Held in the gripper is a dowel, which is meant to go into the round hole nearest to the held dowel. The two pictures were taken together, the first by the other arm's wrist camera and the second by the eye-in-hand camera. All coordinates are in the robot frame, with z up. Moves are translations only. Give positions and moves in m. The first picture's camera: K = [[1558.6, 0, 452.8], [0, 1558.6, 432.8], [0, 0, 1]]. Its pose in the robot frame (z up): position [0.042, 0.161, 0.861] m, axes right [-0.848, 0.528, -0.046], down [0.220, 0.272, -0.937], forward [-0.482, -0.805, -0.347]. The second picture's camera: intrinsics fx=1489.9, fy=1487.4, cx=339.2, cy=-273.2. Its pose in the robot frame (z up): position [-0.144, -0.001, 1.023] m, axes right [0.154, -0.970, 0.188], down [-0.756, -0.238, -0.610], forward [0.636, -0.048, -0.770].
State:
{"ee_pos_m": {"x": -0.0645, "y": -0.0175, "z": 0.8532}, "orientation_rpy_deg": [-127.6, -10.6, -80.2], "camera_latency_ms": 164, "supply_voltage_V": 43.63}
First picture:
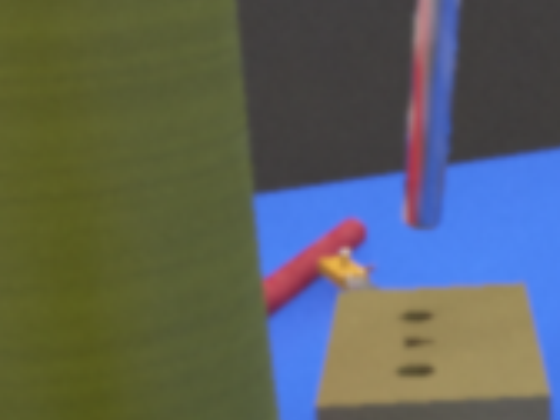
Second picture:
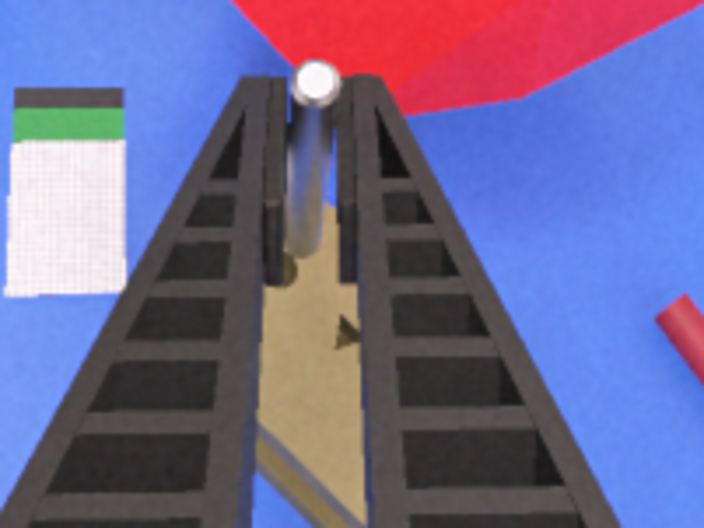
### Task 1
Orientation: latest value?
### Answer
[-127.6, -10.6, -80.2]
